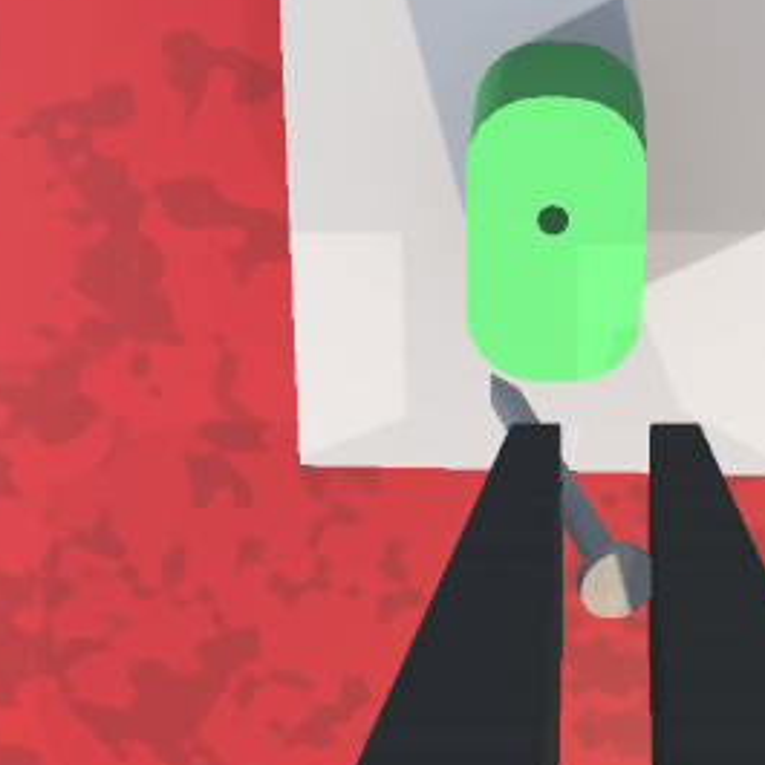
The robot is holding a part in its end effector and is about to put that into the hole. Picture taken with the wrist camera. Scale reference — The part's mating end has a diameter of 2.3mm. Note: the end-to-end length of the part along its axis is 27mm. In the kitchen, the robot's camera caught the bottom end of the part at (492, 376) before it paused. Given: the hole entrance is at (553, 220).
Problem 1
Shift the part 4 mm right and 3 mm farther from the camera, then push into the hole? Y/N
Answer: No. Tilt the part's back end 19.6 deg left, pivoting on its tip. Then make that move, and slide it straight in.
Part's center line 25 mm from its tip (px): (610, 568)
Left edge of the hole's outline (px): (537, 219)
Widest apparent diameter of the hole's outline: 32 px
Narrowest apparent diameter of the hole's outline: 29 px
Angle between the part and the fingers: 20.1 deg
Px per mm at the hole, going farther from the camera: 10.8
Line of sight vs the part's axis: 34.0 deg
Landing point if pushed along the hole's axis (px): (511, 189)
